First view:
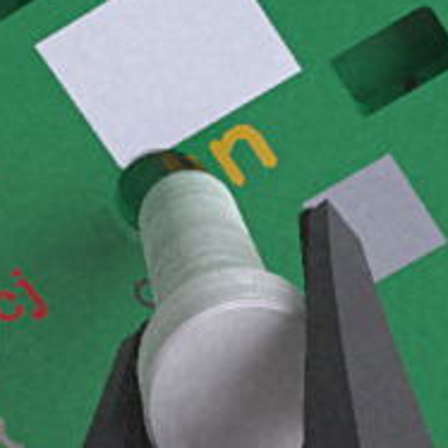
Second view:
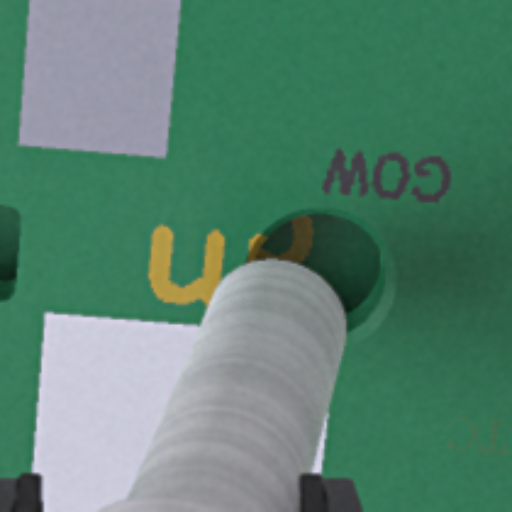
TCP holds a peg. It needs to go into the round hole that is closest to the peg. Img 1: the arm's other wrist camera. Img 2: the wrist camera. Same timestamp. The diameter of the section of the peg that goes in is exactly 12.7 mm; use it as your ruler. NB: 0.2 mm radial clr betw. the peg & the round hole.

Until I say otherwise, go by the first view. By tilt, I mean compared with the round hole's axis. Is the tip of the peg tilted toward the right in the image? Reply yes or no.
no

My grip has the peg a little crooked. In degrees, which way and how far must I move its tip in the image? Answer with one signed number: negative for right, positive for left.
-7°

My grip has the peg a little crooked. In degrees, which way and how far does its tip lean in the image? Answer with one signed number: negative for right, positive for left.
7°

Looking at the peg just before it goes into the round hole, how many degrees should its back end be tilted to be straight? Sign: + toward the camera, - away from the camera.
-11°

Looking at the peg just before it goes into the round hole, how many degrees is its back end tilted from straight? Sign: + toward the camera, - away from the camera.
+11°

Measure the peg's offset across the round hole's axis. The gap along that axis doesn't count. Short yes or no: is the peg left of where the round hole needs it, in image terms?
No

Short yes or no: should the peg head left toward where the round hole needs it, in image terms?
Yes

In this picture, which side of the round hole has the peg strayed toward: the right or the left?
It has strayed toward the right.

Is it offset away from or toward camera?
Toward
